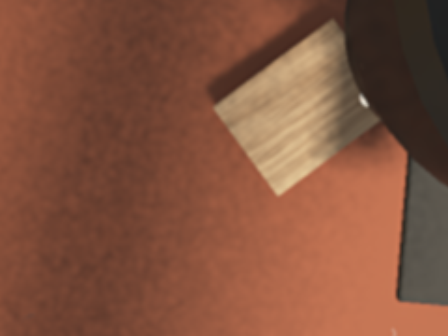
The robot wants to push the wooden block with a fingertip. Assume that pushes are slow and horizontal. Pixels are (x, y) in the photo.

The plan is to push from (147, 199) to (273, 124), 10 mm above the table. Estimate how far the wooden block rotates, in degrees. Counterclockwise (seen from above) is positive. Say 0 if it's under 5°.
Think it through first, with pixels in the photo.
In the photo, it goes mostly right.
The center of mass is at (303, 106).
The push's line passes through the center of mass.
Pushing right, through the center of mass, slides it with almost no turn.
Answer: 0
